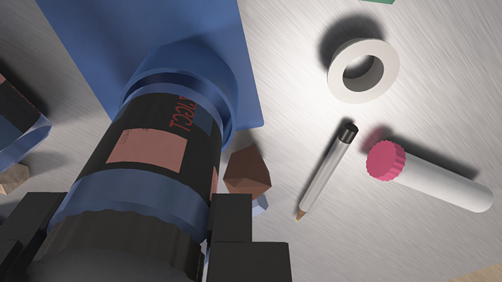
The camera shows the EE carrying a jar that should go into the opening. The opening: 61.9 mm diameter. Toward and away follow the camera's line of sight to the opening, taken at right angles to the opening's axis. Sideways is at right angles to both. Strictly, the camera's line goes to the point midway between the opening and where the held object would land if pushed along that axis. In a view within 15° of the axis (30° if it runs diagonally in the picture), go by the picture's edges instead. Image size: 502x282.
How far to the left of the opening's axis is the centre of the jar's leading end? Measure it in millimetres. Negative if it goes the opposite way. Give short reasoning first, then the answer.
Leading end at (173, 125), opening at (178, 122)
Gap along the axis ≈ 7.7 mm
Pushed straight in, it lands at (176, 117)
Its miss has a component of 2.9 px left
Scale that way ≈ 1.82 px/mm
Offset = 2.9 / 1.82 = 1.6 mm
Final answer: 1.6

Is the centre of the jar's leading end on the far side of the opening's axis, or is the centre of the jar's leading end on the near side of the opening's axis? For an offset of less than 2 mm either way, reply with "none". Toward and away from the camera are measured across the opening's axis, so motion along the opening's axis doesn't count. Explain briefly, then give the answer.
Leading end at (173, 125), opening at (178, 122)
Gap along the axis ≈ 7.7 mm
Pushed straight in, it lands at (176, 117)
Its miss has a component of 4.0 px to the near side
Scale that way ≈ 1.39 px/mm
Offset = 4.0 / 1.39 = 2.9 mm
Final answer: Near side

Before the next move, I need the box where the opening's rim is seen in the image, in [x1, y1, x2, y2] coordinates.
[122, 72, 231, 161]

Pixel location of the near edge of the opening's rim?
(193, 77)

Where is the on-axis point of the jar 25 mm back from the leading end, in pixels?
(163, 156)

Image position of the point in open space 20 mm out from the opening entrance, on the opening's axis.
(170, 144)
